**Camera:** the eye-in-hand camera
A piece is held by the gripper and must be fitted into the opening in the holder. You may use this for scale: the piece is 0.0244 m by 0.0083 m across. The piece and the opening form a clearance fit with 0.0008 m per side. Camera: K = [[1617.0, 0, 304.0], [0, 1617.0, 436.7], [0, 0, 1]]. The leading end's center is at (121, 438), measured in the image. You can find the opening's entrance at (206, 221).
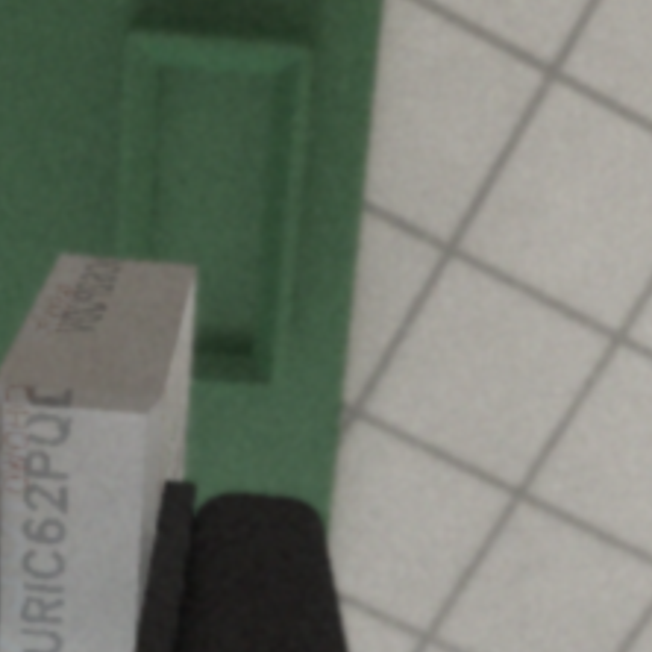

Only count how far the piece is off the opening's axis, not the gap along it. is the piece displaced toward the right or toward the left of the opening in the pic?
toward the left
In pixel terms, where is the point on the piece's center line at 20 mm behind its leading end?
(78, 581)
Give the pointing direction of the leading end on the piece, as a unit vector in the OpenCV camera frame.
[0.01, -0.38, 0.92]
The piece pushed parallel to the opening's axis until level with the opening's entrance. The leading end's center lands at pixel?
(177, 254)
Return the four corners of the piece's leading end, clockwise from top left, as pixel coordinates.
(73, 262), (185, 272), (165, 599), (62, 590)
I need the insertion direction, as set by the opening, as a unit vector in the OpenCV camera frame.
[0.01, -0.38, 0.92]
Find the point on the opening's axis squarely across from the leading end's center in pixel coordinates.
(159, 393)
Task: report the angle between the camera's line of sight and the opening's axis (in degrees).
15.4°
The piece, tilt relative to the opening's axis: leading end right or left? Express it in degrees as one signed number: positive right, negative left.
-0.1
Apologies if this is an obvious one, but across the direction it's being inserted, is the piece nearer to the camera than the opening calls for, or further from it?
further
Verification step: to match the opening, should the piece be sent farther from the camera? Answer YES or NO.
NO
